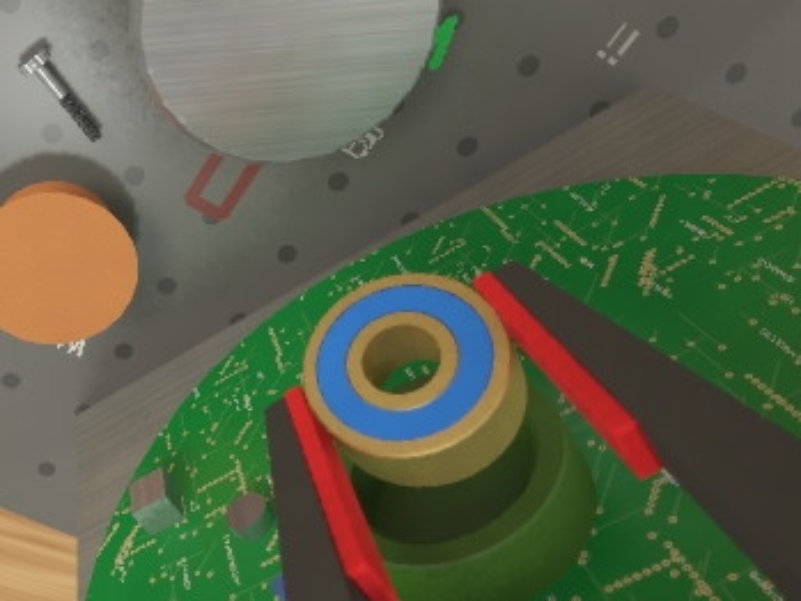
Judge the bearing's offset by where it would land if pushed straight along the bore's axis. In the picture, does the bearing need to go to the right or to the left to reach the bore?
It needs to go to the left.

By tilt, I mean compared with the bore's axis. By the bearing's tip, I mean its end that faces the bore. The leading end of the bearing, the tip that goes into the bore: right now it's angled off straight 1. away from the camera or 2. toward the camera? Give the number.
1
